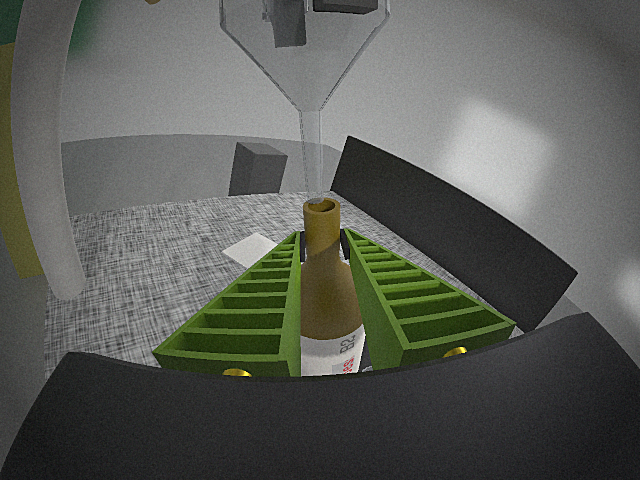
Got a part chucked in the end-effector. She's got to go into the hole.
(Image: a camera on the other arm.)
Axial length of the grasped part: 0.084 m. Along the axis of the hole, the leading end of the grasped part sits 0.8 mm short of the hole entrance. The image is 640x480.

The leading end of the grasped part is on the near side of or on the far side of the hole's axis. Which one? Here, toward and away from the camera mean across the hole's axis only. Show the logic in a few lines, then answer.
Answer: Tip at (315, 200), hole at (321, 205)
Gap along the axis ≈ 0.8 mm
Pushed straight in, it lands at (315, 202)
Its miss has a component of 3.7 px to the far side
Scale that way ≈ 1.07 px/mm
Offset = 3.7 / 1.07 = 3.5 mm
Answer: far side
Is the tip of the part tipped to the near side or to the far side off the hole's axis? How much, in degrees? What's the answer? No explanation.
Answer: near side, 2°
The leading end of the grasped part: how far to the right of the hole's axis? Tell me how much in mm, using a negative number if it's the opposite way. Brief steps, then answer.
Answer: Tip at (315, 200), hole at (321, 205)
Gap along the axis ≈ 0.8 mm
Pushed straight in, it lands at (315, 202)
Its miss has a component of 6.1 px left
Scale that way ≈ 2.37 px/mm
Offset = 6.1 / 2.37 = 2.6 mm
Answer: -2.6
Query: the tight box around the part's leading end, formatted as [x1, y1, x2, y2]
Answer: [307, 197, 323, 203]
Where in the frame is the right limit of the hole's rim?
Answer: (335, 205)
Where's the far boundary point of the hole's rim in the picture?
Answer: (321, 199)
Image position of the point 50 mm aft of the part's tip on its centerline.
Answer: (308, 79)
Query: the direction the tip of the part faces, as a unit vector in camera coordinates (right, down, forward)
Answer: [0.04, 0.84, 0.54]
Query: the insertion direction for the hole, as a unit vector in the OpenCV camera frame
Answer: [0.03, 0.82, 0.58]
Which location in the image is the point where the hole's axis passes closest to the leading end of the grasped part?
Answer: (321, 203)
